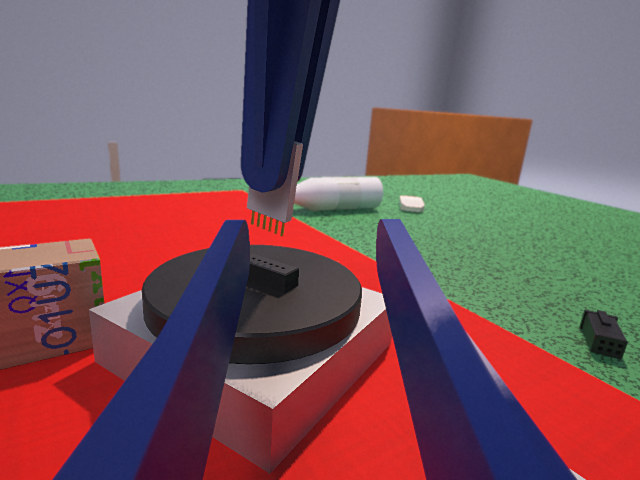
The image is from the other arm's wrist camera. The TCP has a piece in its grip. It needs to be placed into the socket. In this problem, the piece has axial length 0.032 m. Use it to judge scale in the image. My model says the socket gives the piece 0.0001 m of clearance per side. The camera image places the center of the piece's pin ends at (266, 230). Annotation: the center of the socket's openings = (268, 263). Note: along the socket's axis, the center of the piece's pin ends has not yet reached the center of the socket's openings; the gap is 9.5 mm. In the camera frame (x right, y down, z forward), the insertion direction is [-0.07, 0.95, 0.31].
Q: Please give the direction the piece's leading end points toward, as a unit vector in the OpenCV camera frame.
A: [-0.17, 0.91, 0.38]
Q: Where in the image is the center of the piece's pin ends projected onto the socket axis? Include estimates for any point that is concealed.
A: (269, 236)
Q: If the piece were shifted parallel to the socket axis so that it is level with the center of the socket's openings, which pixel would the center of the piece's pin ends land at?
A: (265, 256)
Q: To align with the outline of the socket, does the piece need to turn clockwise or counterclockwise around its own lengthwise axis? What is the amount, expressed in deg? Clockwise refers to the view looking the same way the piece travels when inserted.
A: 2° clockwise
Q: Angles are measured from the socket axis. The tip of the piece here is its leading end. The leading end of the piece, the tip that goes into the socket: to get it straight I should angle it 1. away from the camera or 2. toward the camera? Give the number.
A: 2
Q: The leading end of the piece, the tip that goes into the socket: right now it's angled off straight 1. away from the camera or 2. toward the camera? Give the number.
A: 1
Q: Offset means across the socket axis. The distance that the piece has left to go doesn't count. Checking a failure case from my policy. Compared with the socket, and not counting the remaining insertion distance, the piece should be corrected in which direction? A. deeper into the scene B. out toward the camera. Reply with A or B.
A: B
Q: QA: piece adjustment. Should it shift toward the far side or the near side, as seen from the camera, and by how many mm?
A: Near side, 6.4 mm
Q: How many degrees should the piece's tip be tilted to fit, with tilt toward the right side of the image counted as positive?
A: 5°
